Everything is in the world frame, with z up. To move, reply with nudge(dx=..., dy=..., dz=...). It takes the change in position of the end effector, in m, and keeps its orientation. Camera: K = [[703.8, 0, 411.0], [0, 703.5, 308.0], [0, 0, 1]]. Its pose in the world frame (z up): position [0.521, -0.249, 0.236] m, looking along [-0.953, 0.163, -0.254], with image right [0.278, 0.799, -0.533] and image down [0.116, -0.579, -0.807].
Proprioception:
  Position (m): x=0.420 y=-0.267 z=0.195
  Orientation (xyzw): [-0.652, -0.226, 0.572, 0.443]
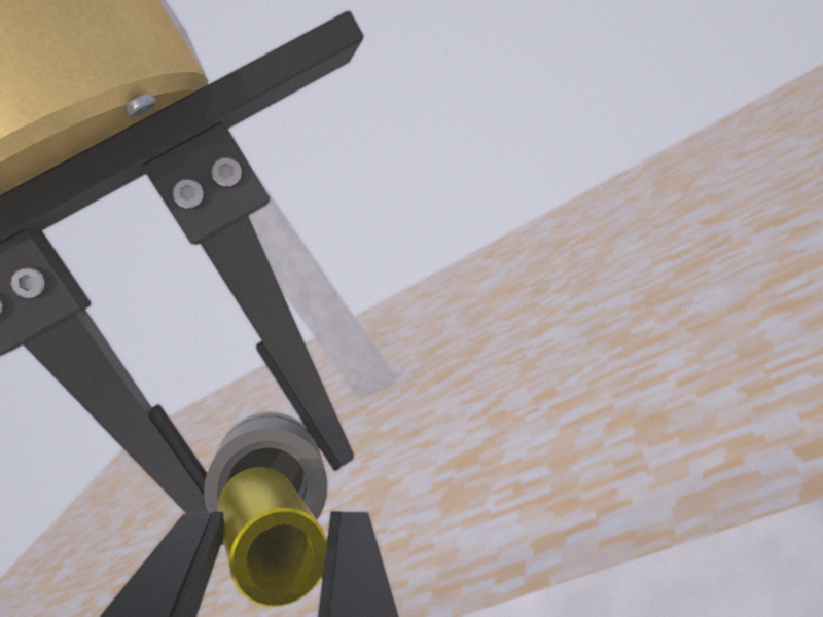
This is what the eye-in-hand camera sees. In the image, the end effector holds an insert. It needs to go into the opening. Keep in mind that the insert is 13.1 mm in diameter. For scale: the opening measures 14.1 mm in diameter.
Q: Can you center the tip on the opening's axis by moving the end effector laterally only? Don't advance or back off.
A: nudge(dx=0.000, dy=0.002, dz=0.000)
